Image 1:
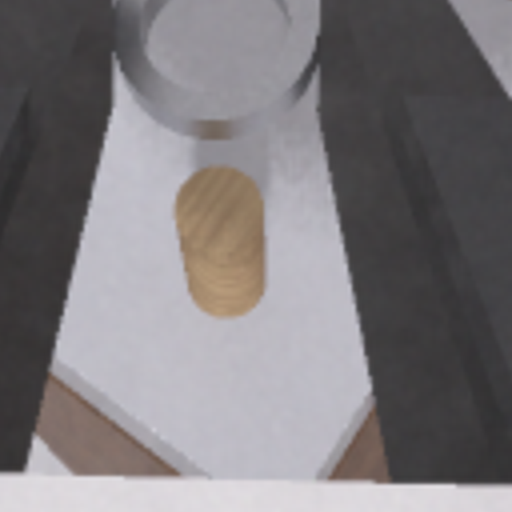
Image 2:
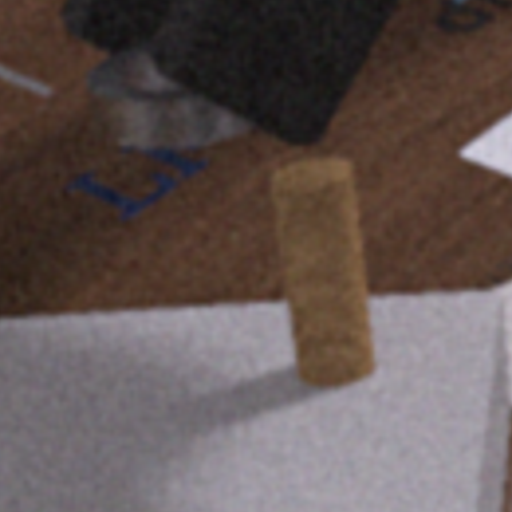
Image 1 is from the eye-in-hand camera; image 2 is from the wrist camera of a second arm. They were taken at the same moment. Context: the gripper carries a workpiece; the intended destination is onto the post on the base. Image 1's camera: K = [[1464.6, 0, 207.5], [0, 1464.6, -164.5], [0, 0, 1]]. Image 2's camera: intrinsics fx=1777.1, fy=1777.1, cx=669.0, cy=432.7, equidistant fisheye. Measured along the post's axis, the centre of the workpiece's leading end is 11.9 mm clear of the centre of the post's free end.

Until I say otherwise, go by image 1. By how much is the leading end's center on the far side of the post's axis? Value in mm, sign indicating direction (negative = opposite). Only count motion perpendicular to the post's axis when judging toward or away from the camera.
15.1
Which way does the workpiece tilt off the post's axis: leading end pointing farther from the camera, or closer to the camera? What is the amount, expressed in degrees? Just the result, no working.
Closer, 1 degree
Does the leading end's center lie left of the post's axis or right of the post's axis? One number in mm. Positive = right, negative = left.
1.8
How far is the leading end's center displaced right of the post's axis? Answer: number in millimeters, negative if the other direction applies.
1.8
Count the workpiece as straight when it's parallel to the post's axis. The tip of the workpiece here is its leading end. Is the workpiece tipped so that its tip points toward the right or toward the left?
Its tip points toward the right.
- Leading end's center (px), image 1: (219, 45)
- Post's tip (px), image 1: (219, 209)
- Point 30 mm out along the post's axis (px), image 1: (207, 108)
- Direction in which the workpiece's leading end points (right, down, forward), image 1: [0.10, 0.55, 0.83]
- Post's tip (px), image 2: (311, 173)
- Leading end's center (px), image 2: (187, 112)
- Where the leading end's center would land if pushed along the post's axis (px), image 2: (201, 204)
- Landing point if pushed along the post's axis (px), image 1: (222, 87)
